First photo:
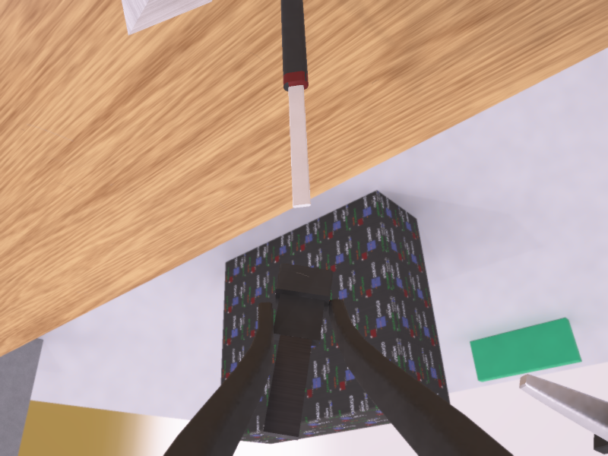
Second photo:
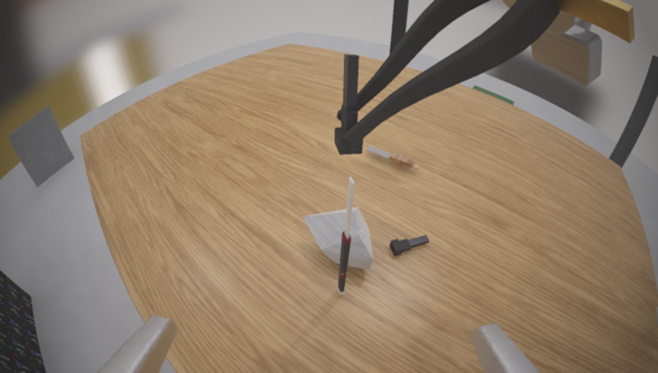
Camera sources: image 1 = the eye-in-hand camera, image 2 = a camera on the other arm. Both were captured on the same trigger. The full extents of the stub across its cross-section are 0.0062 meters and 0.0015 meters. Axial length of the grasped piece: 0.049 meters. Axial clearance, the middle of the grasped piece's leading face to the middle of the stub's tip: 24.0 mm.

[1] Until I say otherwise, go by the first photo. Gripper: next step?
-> Swing the grasped piece's back end 10.5° to the right and 2.7° further from the camera, pivoting on its leading end. Turn it 11.2° anticlockwise, as seen from its back end. Shift the grasped piece 4 mm nearer to the camera. Then slide it straight on.
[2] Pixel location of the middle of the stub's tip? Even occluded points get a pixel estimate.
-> (301, 205)
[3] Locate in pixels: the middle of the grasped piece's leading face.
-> (306, 275)
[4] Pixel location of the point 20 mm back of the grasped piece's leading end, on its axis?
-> (296, 333)
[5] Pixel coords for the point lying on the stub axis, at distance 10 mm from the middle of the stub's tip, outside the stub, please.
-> (303, 231)
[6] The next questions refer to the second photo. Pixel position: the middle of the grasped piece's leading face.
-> (347, 148)
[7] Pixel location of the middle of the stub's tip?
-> (351, 180)
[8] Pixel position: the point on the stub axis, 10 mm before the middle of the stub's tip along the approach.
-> (352, 167)
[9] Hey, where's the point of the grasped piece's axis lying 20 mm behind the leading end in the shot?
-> (349, 112)
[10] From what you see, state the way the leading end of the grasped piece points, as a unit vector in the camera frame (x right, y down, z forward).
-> [-0.01, 0.84, 0.54]
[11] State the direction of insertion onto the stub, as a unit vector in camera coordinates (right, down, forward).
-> [0.00, 0.73, 0.69]
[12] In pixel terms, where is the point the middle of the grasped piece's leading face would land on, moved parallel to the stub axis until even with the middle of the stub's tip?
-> (345, 181)
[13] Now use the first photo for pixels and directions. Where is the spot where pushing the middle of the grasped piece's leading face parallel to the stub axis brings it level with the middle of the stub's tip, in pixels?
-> (302, 211)
